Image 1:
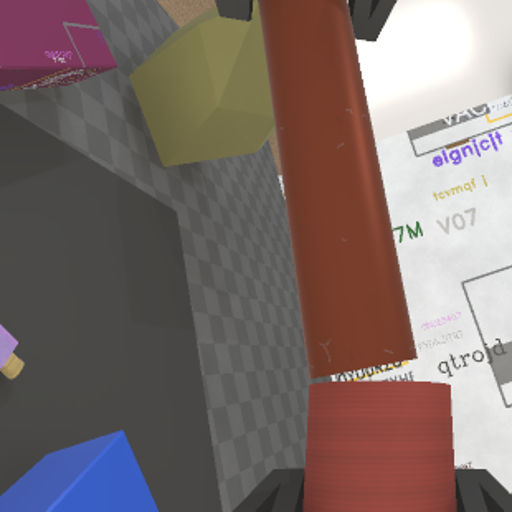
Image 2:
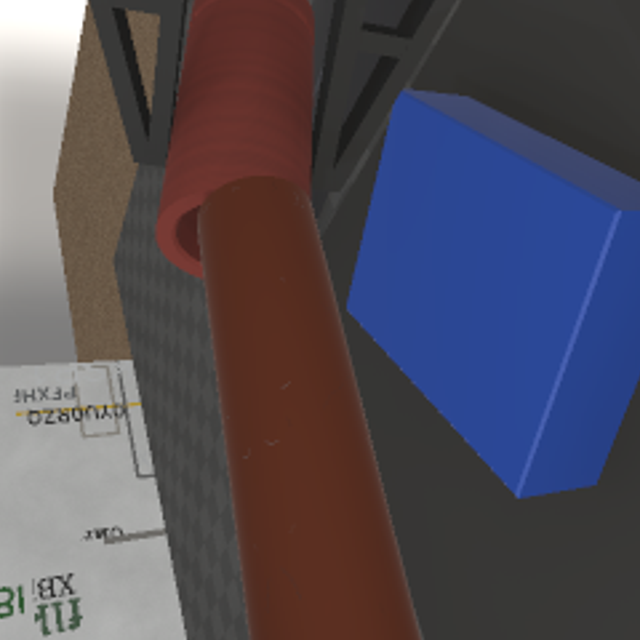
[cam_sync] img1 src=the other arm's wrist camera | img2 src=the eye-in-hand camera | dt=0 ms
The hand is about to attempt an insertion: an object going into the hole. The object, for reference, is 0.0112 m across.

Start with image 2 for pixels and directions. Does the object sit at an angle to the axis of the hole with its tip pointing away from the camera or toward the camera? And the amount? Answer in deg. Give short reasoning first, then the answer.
If it were straight, the object would be seen about 51° from end-on
It's seen about 47° from end-on
Its rear end leans 51 - 47 = 4° toward the camera, so its tip points away from the camera
=> 4° away
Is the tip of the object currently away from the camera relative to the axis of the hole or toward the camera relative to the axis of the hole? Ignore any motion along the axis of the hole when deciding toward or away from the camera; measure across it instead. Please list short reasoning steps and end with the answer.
Image 2: tip at (255, 218), hole at (233, 240)
Image 1: tip at (364, 368), hole at (379, 385)
Let g be the gap along the axis, d the offset away from image 2's camera, and s the offset to the right in image 2
s ≈ 2.0 mm
In image 2 it looks -2.4 mm out along the axis: 0.79 g + 0.61 d - 0.01 s = -2.4
In image 1 it looks 1.6 mm out along the axis: 1.0 g - 0.06 d = 1.6
Solving: g = 1.3 mm, d = -5.5 mm
=> Toward
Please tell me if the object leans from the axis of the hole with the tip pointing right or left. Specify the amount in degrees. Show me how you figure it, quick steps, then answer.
Tip at (255, 218)
30 mm back along its center line: (310, 512)
If it were straight, that would be at (232, 528)
The difference has a component of 75.7 px right
At about 13.55 px/mm, that's 75.7 / 13.55 = 5.6 mm
Its rear end leans asin(5.6 / 30) = 11° that way, so its tip points left
=> 11° left
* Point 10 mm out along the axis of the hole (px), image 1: (379, 296)
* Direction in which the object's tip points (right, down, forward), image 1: [0.18, 0.94, -0.28]
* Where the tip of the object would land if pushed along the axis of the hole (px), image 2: (256, 208)
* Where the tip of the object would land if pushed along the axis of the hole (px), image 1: (363, 382)
